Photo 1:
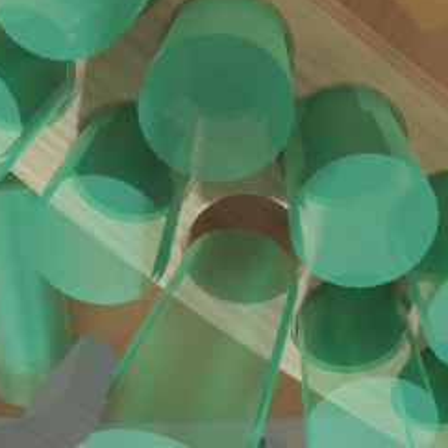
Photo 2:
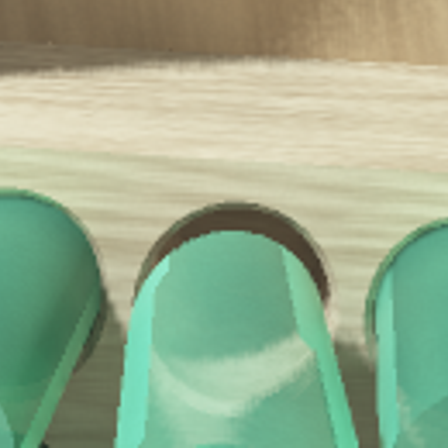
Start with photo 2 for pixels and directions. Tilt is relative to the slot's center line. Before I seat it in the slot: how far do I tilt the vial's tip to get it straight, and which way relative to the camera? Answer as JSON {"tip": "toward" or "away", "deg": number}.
{"tip": "toward", "deg": 5}
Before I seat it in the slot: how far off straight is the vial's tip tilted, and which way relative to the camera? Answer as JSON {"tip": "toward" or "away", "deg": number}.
{"tip": "away", "deg": 5}
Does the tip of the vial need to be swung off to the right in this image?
Yes.
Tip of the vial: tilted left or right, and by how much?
Left by 7°
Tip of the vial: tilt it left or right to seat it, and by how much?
Right by 7°
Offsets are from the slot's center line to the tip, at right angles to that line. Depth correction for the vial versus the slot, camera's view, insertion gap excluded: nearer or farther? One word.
farther
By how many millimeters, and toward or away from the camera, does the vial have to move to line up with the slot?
2 mm away from the camera.
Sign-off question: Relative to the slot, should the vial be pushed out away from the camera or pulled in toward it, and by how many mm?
Out away from the camera, 2 mm
